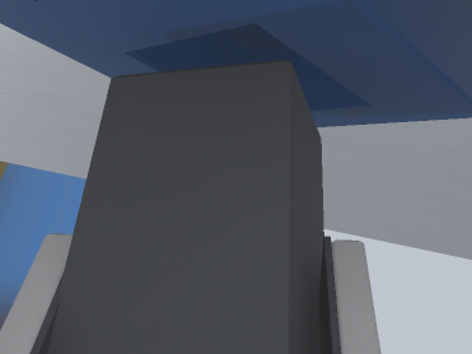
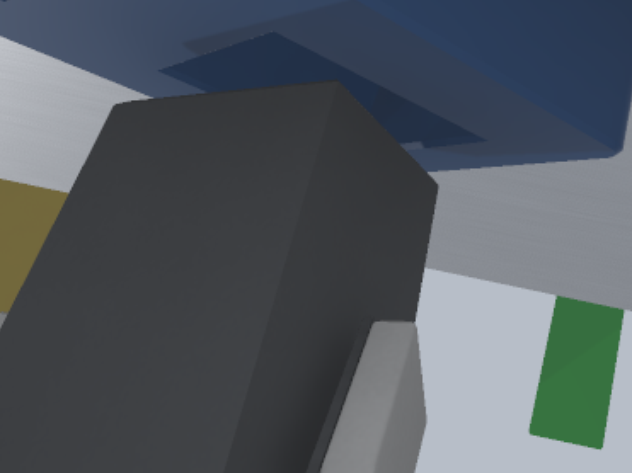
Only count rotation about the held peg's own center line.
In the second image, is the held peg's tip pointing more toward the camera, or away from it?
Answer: Away
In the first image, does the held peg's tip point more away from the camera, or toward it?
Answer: Away
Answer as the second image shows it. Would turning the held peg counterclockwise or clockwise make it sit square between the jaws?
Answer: Clockwise
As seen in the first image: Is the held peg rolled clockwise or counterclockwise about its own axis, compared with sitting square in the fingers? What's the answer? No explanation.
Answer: Counterclockwise
